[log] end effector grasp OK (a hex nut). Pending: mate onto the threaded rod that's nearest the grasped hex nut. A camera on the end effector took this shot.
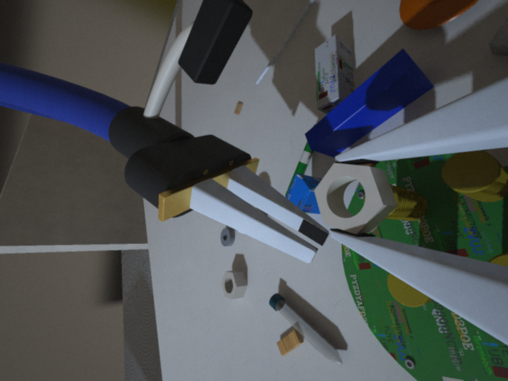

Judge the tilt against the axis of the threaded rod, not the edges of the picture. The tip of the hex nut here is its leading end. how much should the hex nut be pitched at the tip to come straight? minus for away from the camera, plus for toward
+3°
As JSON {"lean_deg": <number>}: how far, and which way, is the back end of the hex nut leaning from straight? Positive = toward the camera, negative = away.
{"lean_deg": 3}
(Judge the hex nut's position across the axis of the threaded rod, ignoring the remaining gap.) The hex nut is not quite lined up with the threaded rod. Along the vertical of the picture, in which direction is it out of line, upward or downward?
Downward
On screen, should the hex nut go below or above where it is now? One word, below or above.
above
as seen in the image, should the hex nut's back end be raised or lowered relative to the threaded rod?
it should be raised.
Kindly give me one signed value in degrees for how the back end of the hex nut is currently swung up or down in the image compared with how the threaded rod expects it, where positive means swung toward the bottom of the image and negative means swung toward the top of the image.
+4°
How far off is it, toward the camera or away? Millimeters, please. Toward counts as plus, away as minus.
-4 mm
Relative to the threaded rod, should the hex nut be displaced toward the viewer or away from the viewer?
Toward the viewer
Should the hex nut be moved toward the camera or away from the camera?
toward the camera
